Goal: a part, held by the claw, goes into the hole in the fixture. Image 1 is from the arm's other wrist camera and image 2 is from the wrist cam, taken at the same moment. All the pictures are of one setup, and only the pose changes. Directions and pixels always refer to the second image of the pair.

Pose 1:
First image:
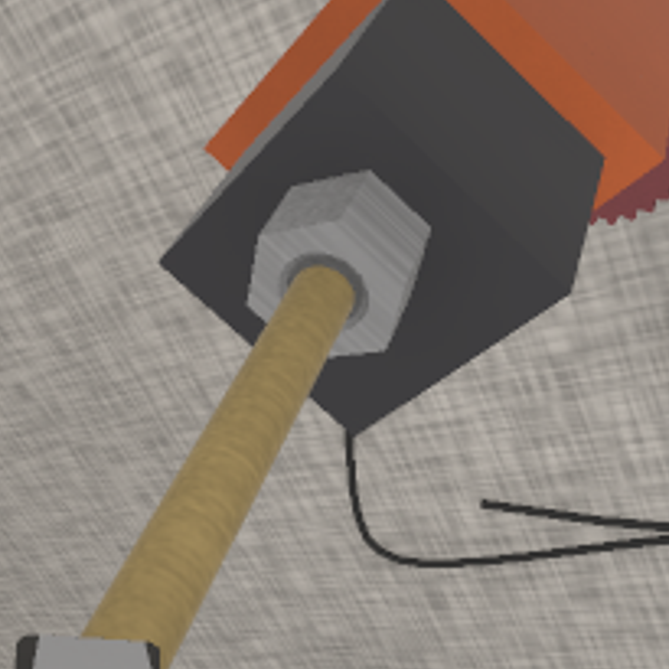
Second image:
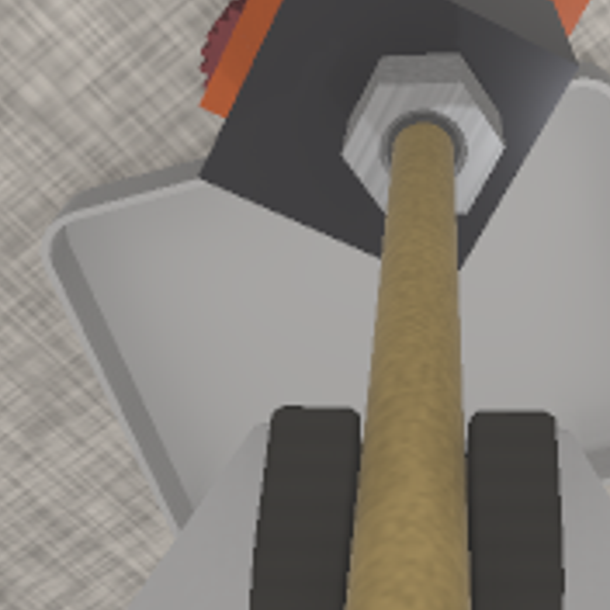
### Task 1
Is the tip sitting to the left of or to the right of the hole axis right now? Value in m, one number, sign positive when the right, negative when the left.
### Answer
0.0000
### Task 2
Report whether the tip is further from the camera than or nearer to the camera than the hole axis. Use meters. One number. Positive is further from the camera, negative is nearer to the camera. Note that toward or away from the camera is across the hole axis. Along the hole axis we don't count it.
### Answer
0.0000
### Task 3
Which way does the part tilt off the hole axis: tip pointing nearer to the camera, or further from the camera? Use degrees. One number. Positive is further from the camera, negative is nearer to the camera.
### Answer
0
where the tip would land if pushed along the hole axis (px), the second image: (423, 151)
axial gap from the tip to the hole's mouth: 0.0001 m

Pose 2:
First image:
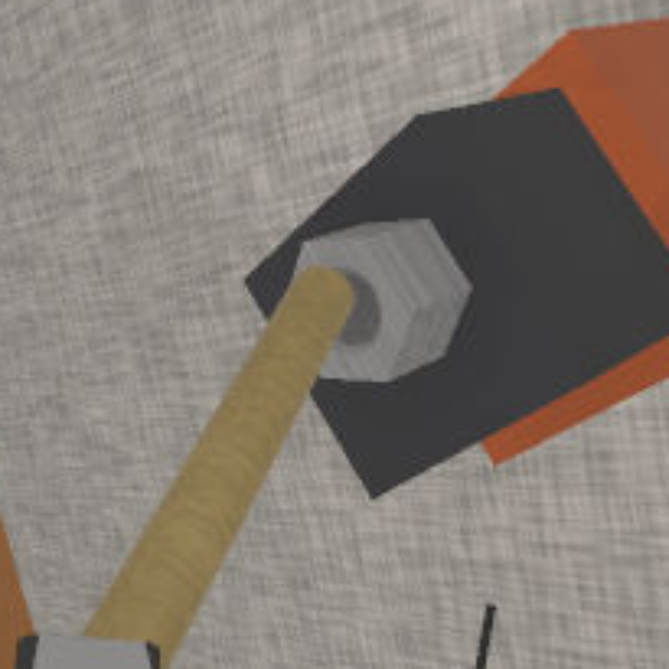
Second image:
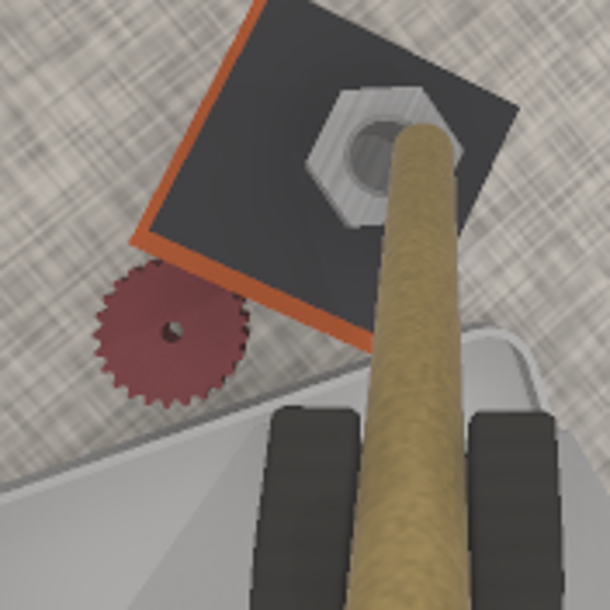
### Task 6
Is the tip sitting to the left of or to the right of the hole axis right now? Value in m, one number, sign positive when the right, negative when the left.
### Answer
0.0042
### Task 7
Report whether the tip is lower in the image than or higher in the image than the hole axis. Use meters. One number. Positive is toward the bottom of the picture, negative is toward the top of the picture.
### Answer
-0.0002
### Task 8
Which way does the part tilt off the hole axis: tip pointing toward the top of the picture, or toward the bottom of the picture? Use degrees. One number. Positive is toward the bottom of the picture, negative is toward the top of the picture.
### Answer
-26
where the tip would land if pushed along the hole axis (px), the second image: (417, 154)
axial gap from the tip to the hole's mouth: 0.0065 m

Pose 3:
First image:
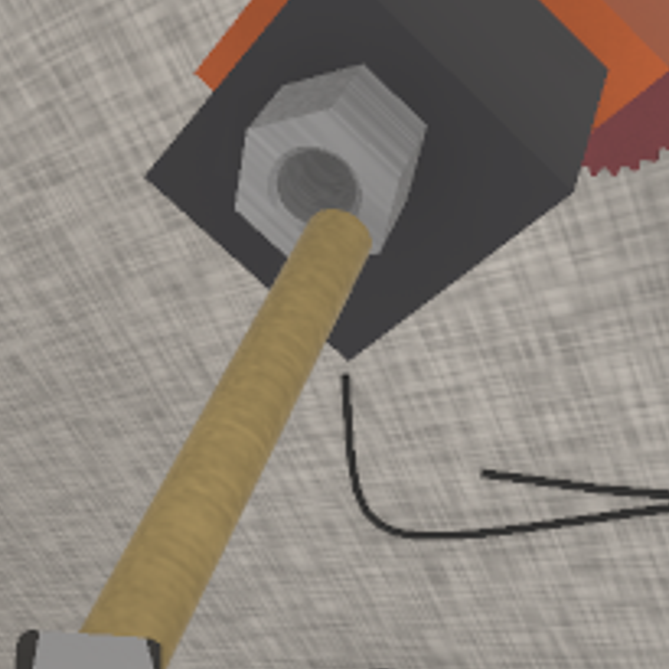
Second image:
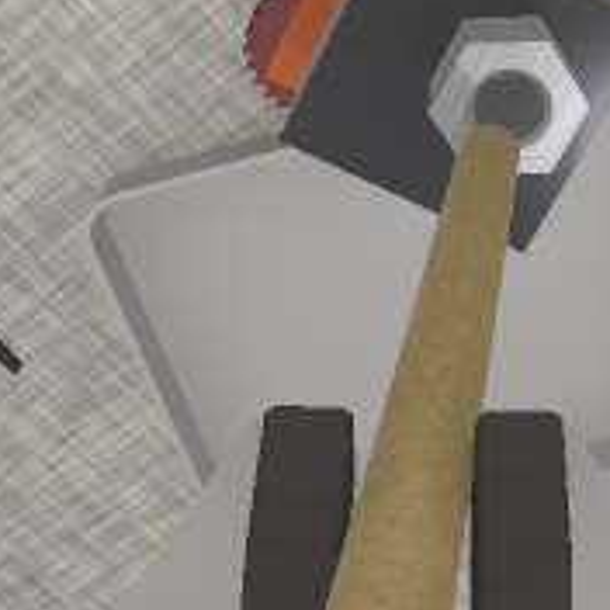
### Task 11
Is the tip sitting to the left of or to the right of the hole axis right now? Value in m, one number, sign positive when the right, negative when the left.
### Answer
-0.0034
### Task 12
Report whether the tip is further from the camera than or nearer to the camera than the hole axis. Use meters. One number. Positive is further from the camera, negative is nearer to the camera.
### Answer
0.0042
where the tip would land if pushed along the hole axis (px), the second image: (488, 143)
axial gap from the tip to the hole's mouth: 0.0032 m

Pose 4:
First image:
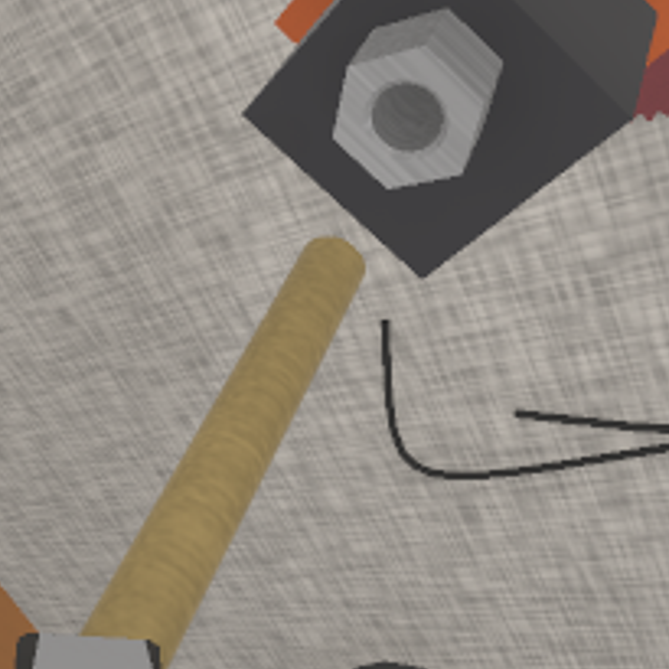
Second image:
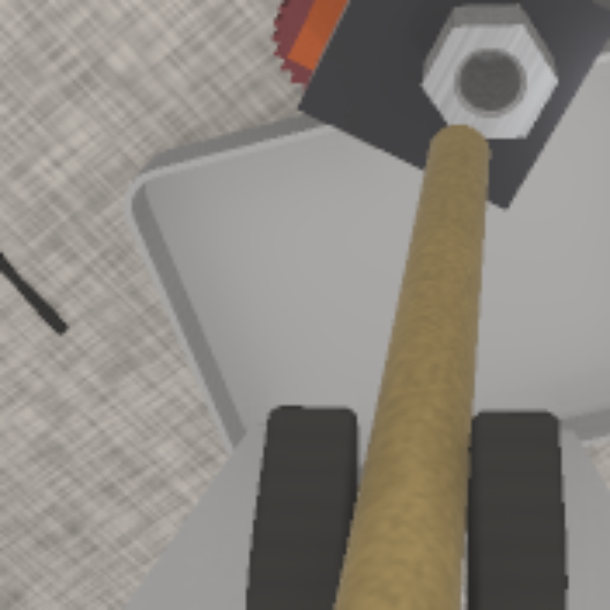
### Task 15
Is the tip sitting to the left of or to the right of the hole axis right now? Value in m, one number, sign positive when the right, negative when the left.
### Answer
-0.0043
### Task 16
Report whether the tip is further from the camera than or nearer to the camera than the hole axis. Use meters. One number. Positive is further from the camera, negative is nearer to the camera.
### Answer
-0.0001
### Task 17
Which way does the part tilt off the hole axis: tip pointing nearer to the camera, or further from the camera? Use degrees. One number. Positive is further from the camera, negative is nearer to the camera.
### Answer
0
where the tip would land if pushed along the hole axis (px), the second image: (461, 82)
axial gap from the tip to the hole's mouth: 0.0290 m

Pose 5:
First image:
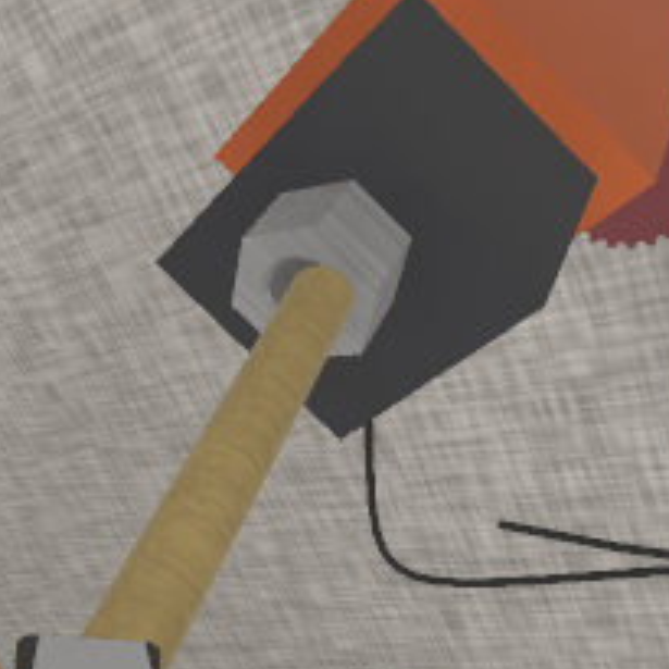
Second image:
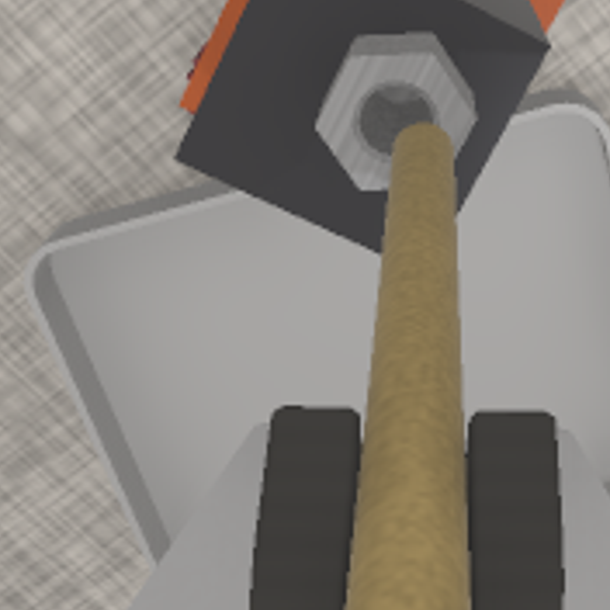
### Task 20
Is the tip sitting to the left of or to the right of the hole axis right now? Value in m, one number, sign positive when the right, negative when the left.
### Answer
0.0038
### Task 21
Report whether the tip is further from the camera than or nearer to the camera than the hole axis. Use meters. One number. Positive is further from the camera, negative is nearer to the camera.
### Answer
0.0027
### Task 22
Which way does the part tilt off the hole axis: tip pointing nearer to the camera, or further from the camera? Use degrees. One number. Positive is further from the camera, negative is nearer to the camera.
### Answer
-4
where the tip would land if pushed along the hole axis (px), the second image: (423, 144)
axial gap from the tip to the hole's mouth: 0.0028 m
